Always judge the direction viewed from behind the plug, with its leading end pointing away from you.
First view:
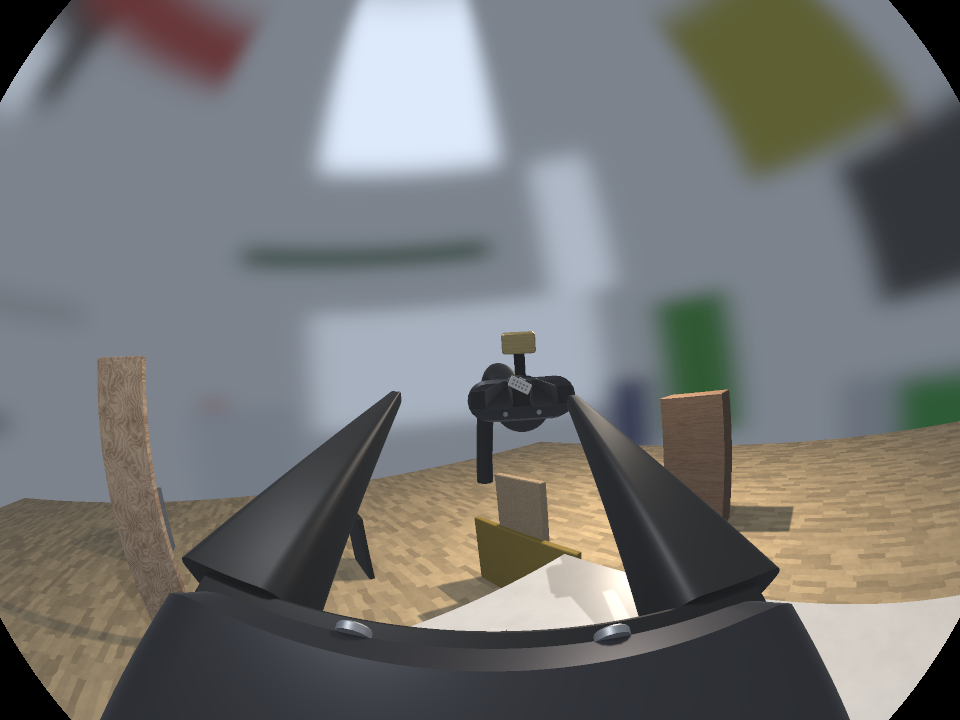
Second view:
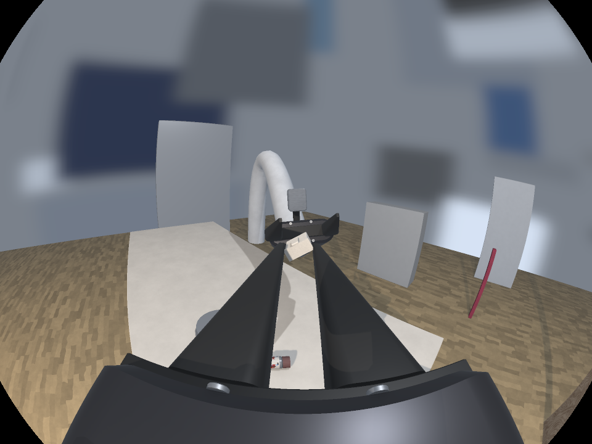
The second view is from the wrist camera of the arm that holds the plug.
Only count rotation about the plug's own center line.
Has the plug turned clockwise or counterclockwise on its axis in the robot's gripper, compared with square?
counterclockwise
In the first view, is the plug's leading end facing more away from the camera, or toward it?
toward
